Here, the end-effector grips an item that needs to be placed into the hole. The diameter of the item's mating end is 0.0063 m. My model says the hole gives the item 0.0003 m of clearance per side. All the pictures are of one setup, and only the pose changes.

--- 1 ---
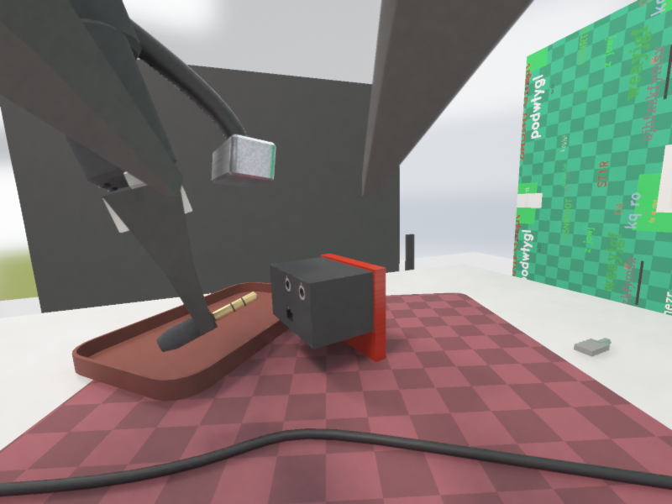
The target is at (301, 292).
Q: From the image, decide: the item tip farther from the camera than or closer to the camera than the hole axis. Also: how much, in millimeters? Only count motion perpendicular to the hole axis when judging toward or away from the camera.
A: farther, 10.9 mm
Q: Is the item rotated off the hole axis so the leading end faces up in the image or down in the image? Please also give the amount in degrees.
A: up, 18°
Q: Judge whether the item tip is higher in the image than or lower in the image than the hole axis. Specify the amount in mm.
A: higher, 4.1 mm
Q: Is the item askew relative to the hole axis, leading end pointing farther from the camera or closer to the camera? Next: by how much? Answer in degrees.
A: closer, 5°
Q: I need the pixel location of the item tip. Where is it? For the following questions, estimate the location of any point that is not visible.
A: (256, 295)

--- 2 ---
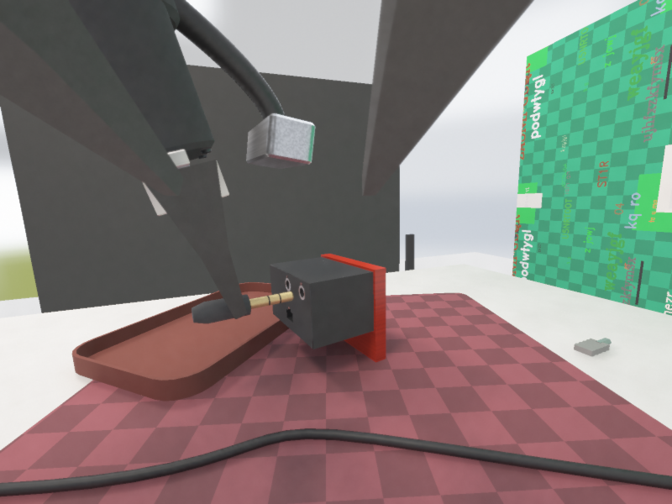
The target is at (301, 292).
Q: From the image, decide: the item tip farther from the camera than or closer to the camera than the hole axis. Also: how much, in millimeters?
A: farther, 0.8 mm
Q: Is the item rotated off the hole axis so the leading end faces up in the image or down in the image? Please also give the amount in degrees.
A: 0°
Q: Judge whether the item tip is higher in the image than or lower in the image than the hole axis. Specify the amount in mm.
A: lower, 0.9 mm
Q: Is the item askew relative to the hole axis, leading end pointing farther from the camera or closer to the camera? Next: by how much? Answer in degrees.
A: 0°
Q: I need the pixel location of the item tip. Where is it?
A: (292, 295)

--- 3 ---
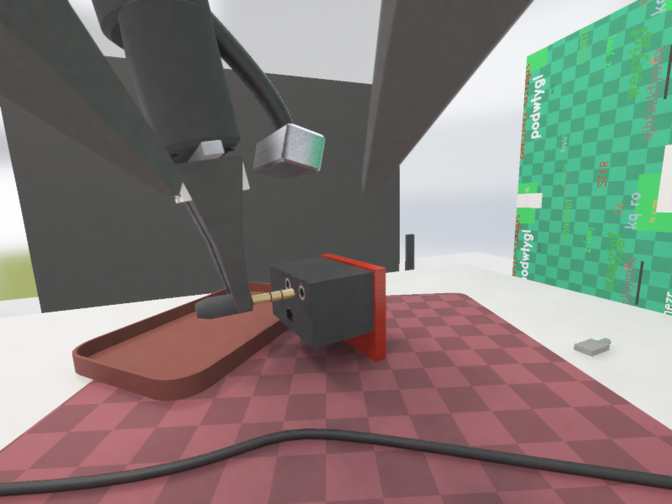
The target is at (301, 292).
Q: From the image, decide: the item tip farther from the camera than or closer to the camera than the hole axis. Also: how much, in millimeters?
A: farther, 3.0 mm
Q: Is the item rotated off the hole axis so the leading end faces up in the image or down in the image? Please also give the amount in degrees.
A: 0°
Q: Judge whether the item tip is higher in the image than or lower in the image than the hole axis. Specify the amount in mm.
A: higher, 1.0 mm
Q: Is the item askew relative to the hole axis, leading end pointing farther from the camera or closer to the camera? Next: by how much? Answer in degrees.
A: closer, 1°
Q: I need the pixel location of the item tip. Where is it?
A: (293, 292)

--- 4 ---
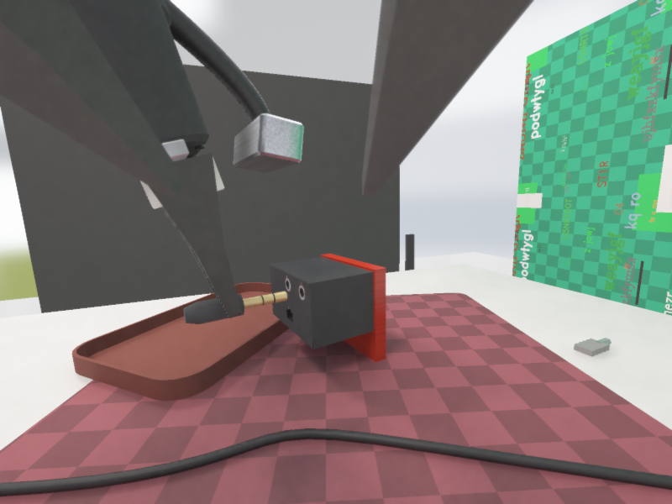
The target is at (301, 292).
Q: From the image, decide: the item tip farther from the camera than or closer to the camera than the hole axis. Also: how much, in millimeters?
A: 0.0 mm
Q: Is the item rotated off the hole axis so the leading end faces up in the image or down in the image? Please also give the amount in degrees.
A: 0°
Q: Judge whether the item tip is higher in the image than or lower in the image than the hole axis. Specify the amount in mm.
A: 0.0 mm
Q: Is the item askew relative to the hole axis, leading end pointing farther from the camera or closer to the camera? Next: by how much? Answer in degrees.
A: 0°
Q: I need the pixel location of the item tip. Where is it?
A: (286, 295)

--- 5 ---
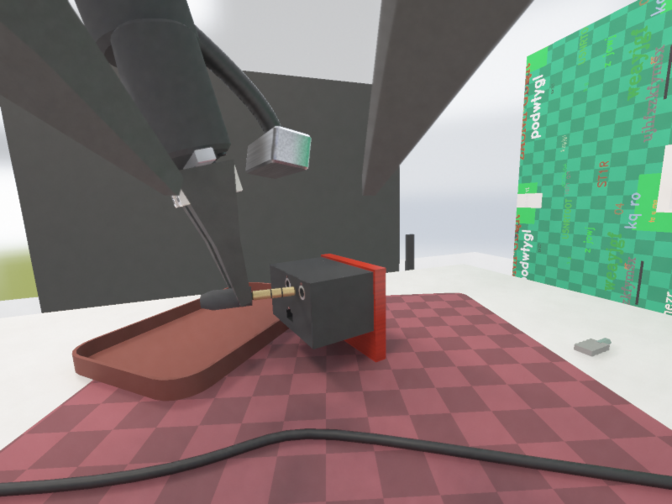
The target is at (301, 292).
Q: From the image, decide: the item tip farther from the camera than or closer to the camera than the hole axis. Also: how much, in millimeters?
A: farther, 8.9 mm
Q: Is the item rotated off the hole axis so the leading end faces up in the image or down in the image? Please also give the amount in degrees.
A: down, 4°
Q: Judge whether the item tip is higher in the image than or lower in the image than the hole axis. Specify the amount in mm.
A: higher, 2.1 mm
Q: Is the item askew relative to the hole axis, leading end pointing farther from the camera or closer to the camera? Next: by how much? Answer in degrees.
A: closer, 12°
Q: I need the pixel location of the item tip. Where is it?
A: (294, 291)
